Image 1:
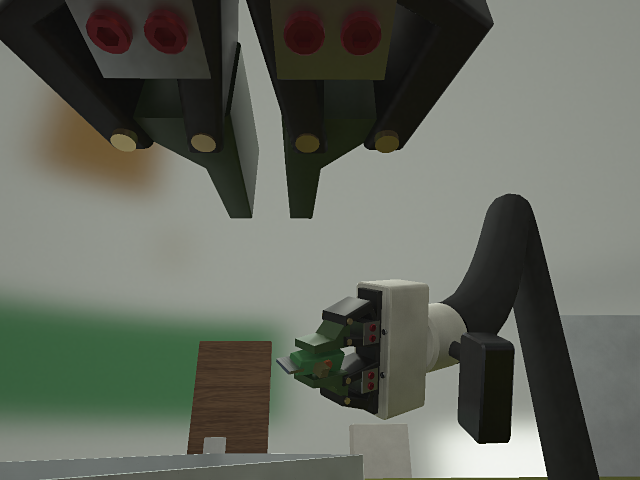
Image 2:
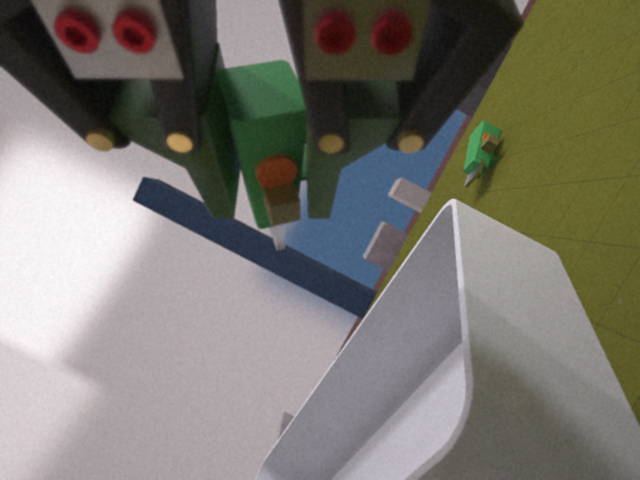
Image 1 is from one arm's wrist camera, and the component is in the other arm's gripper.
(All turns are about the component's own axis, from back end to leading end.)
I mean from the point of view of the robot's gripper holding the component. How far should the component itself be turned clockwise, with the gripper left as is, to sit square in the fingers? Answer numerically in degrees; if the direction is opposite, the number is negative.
19
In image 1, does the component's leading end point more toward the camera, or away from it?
Toward
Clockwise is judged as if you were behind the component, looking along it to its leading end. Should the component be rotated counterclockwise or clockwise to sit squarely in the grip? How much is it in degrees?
19° clockwise
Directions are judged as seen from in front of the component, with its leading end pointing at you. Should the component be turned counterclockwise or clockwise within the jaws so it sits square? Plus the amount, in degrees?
19° counterclockwise
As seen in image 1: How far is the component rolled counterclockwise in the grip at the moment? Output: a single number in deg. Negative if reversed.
-19
